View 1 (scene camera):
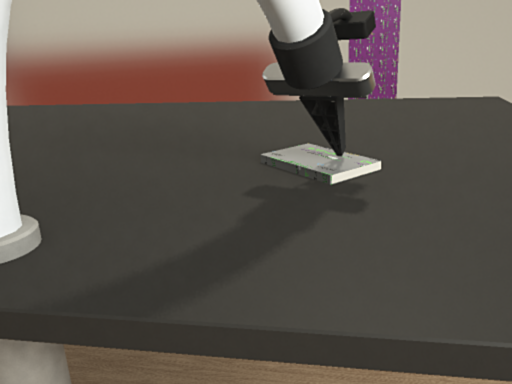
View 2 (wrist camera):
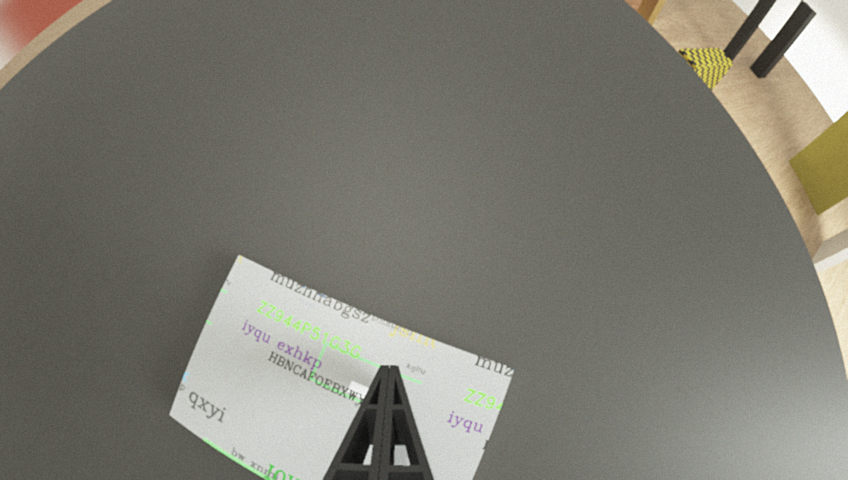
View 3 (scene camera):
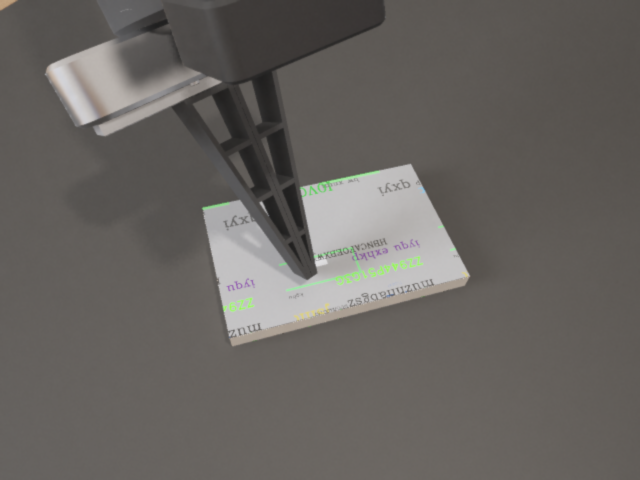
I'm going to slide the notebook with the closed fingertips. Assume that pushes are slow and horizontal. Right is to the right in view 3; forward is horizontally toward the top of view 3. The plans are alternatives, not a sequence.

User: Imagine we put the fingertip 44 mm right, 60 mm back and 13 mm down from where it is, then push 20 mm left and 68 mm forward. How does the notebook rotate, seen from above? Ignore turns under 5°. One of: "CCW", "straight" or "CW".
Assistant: straight

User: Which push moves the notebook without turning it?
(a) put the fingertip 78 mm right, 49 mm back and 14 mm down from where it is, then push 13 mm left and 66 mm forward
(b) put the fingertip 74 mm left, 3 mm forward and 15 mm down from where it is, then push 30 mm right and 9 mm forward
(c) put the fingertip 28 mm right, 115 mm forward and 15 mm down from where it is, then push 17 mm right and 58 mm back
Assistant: (b)

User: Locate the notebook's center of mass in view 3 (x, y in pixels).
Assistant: [330, 246]
